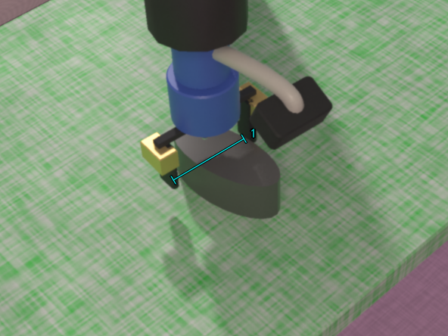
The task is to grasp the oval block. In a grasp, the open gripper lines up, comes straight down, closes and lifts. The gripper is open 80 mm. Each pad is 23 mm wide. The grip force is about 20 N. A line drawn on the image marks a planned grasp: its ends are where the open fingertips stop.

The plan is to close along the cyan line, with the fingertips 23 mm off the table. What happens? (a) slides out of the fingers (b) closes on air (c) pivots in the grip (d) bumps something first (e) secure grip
e
